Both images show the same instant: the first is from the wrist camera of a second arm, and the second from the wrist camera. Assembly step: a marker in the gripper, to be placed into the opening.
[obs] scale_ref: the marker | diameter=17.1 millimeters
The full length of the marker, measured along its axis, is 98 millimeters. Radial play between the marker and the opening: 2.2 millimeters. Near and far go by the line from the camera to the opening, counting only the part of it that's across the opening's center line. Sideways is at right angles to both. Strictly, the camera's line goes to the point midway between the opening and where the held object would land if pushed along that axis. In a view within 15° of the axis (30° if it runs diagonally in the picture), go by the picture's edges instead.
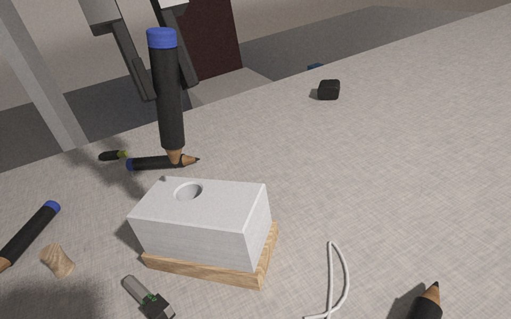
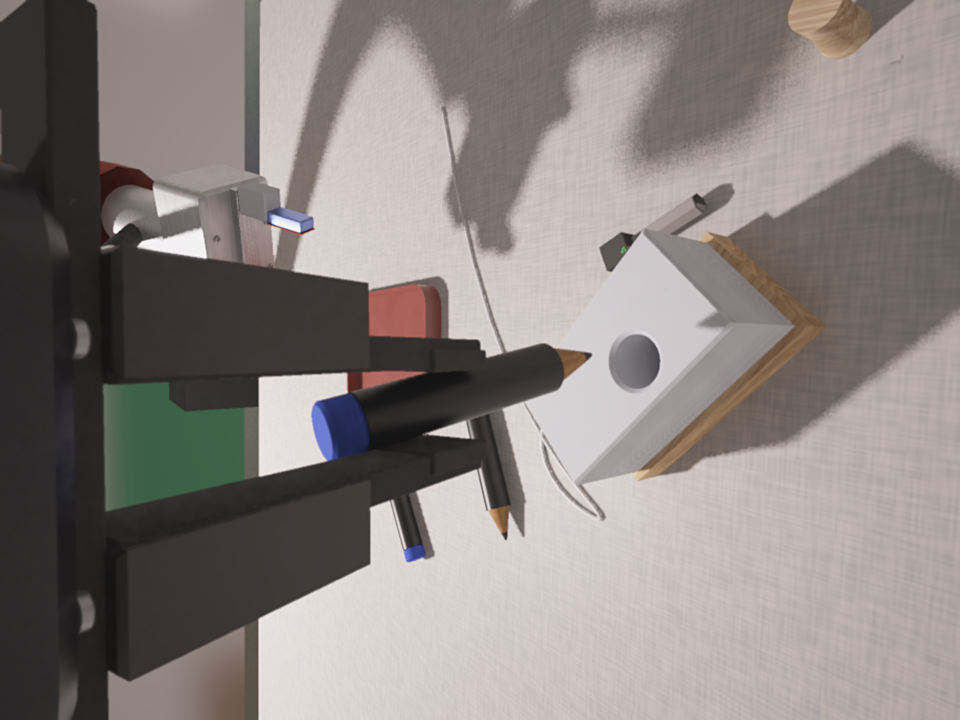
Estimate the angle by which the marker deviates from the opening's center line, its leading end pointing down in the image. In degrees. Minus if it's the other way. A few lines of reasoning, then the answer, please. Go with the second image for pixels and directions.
Leading end at [590, 354]
50 mm back along its center line: [475, 388]
If it were straight, that would be at [479, 355]
The difference has a component of 32.7 px down in the image
At about 3.3 px/mm, that's 32.7 / 3.3 = 9.9 mm
Its back end leans asin(9.9 / 50) = 11° that way, so its leading end points up in the image
So: -11
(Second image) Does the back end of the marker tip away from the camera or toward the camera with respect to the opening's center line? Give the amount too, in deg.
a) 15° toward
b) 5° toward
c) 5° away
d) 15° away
c
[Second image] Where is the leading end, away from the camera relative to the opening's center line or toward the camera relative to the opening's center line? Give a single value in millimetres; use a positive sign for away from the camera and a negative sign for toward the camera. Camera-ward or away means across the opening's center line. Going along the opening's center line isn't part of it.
0.1
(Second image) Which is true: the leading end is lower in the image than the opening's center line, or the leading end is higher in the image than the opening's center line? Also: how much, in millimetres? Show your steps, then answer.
Leading end at [590, 354], opening at [633, 361]
Gap along the axis ≈ 24.6 mm
Pushed straight in, it lands at [633, 354]
Its miss has a component of 7.2 px up in the image
Scale that way ≈ 2.6 px/mm
Offset = 7.2 / 2.6 = 2.8 mm
So: Higher, 2.8 mm
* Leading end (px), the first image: [175, 168]
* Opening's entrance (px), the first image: [188, 190]
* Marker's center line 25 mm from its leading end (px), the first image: [172, 139]
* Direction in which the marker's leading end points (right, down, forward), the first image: [-0.05, 0.84, 0.54]
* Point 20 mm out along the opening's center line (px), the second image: [599, 362]
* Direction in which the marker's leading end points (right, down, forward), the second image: [0.82, -0.21, 0.53]
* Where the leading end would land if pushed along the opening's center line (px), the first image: [185, 192]
